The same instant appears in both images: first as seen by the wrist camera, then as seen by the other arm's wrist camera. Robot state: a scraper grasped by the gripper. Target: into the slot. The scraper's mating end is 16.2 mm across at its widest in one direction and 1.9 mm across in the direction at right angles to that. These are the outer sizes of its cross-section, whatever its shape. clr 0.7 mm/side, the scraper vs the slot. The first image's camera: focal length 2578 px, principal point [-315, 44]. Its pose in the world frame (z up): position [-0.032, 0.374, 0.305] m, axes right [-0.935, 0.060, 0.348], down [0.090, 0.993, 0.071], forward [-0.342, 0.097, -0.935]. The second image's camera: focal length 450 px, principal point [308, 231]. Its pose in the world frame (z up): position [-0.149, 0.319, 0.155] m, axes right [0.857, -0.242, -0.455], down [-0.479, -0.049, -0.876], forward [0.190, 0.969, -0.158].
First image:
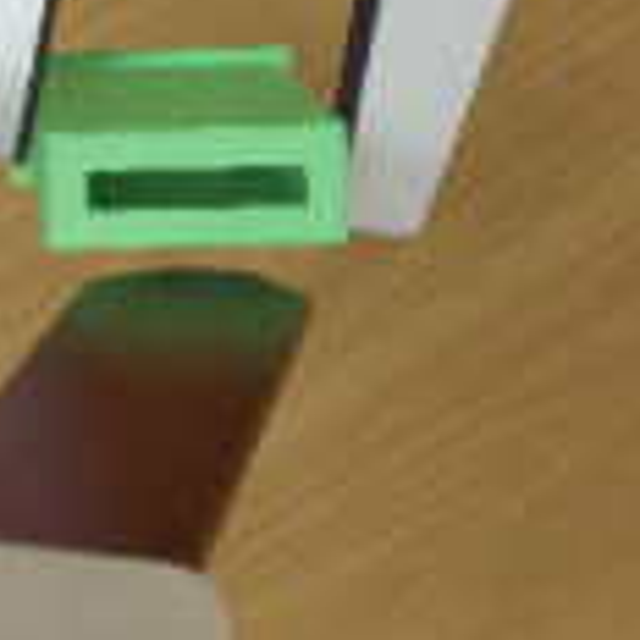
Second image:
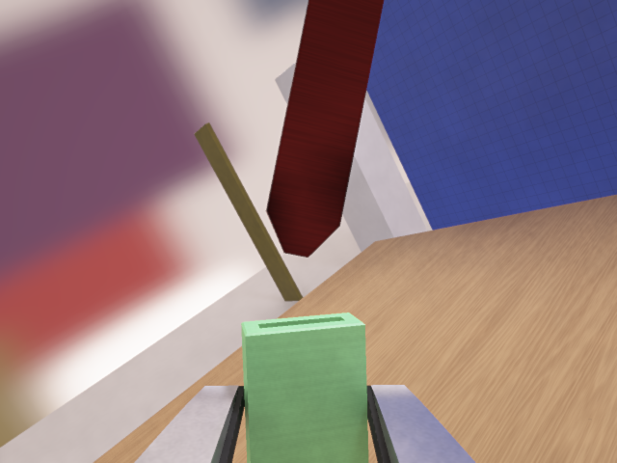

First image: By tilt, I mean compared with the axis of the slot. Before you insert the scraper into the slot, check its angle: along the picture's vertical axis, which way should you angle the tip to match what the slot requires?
Down
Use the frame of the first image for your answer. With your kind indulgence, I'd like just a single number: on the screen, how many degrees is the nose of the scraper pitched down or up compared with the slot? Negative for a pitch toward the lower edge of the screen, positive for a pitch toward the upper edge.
+2.9°
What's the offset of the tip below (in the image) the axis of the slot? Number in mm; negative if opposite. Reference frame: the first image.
4.5
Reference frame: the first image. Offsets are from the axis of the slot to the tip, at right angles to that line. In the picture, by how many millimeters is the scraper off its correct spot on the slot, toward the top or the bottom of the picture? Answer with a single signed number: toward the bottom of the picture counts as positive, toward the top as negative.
+4.5 mm
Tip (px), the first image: [213, 274]
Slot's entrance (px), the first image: [196, 188]
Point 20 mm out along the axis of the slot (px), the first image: [223, 231]
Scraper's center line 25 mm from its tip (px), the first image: [161, 360]
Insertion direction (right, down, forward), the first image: [0.10, -0.10, 0.99]
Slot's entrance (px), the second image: [301, 322]
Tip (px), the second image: [295, 255]
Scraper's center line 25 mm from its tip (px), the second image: [318, 141]
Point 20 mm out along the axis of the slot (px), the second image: [298, 225]
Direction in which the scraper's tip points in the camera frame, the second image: [-0.19, 0.98, -0.04]
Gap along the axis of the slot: 13.4 mm
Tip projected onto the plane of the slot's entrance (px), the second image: [297, 317]
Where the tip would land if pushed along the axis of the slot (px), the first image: [196, 243]
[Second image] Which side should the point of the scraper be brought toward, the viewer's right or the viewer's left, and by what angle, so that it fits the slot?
The viewer's right, 13.2°
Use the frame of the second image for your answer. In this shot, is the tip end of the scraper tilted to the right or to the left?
It's tilted to the left.
